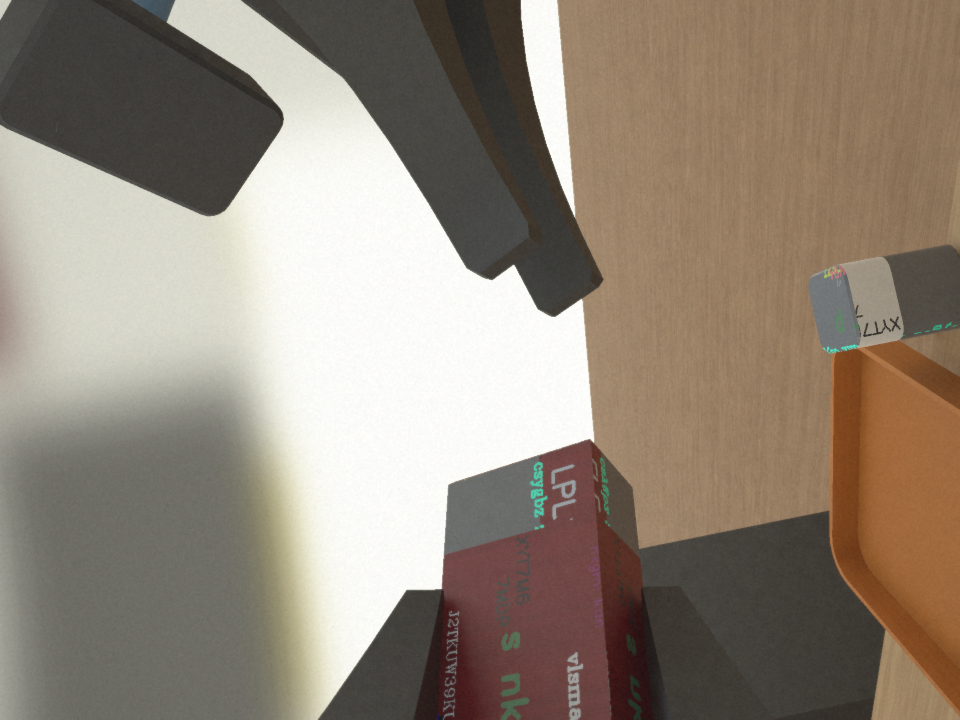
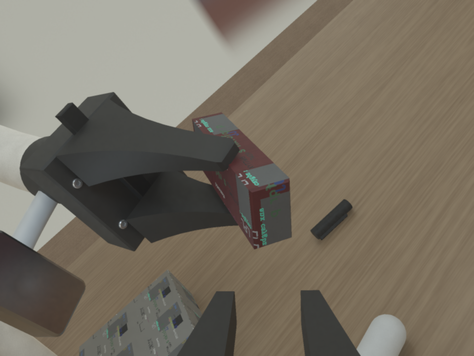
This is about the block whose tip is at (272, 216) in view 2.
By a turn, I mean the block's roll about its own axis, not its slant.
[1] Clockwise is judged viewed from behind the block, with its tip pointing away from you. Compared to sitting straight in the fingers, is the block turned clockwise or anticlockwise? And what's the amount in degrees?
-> anticlockwise, 26.8°
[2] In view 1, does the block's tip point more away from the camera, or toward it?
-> away
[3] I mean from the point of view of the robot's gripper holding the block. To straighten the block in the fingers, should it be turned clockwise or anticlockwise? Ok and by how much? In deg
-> clockwise, 26.8°
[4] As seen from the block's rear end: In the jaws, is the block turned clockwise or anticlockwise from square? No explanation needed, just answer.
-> anticlockwise
